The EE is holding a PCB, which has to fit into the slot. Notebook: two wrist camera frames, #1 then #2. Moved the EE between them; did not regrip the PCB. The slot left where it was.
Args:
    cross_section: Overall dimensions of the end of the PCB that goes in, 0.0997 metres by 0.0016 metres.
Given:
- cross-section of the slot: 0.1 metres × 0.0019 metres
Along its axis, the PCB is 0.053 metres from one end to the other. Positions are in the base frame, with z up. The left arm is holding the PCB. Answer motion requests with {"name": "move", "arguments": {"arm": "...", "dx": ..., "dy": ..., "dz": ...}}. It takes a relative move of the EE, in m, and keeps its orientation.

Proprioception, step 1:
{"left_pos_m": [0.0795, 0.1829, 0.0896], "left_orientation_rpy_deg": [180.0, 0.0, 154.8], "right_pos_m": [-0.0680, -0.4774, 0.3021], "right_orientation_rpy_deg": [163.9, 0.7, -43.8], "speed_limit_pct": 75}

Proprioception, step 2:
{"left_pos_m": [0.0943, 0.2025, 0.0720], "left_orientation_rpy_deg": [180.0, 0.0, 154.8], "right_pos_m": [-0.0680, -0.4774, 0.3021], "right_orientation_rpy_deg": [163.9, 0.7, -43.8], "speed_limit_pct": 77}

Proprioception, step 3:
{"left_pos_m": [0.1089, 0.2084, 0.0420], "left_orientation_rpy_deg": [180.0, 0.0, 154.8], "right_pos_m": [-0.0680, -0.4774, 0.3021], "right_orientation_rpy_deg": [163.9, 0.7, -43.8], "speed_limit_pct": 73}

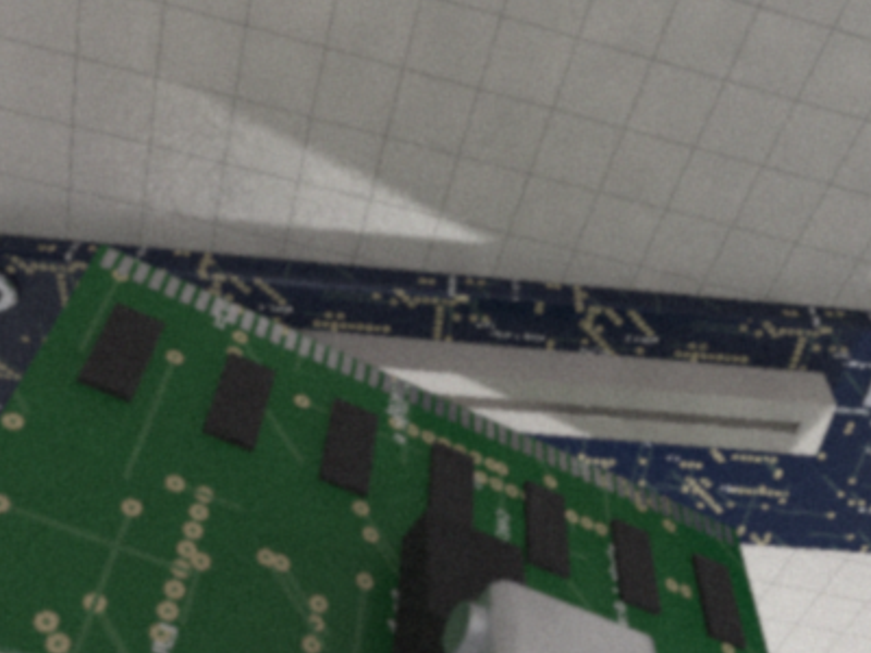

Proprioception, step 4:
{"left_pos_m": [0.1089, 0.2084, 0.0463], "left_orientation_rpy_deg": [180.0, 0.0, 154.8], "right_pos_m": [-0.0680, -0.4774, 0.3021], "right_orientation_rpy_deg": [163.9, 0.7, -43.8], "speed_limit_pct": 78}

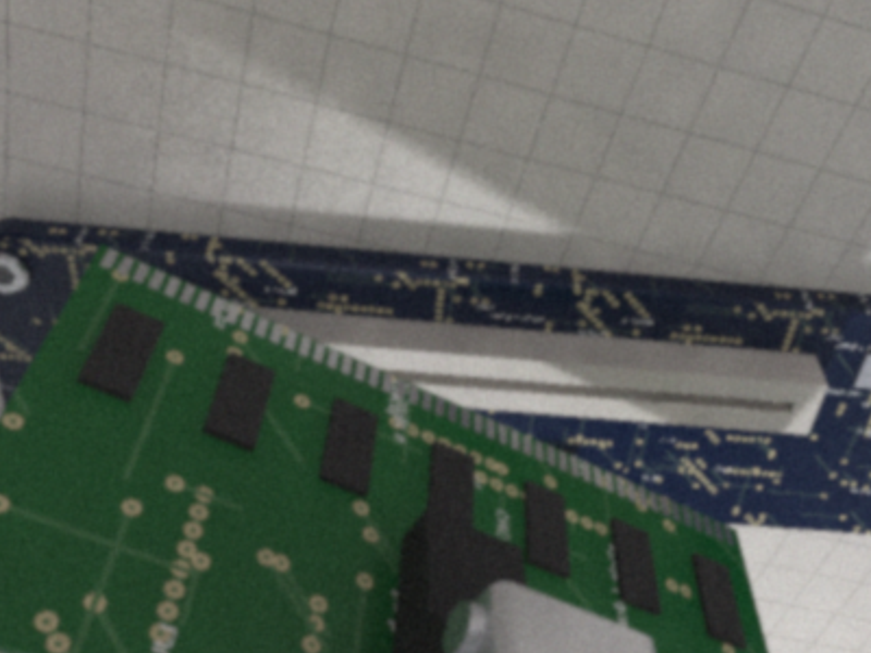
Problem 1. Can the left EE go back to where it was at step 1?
{"name": "move", "arguments": {"arm": "left", "dx": -0.0294, "dy": -0.0255, "dz": 0.0433}}
